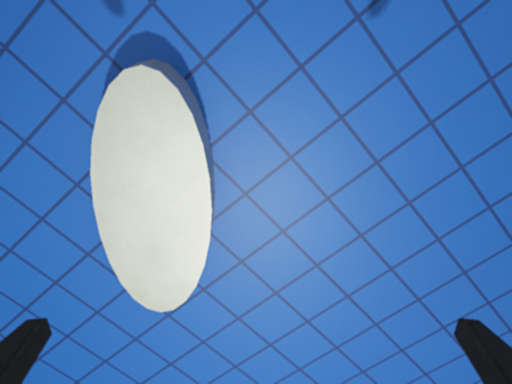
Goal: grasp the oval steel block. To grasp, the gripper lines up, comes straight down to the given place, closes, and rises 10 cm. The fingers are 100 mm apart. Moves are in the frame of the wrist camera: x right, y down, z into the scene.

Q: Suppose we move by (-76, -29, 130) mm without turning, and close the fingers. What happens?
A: A finger hits the oval steel block on the way in.
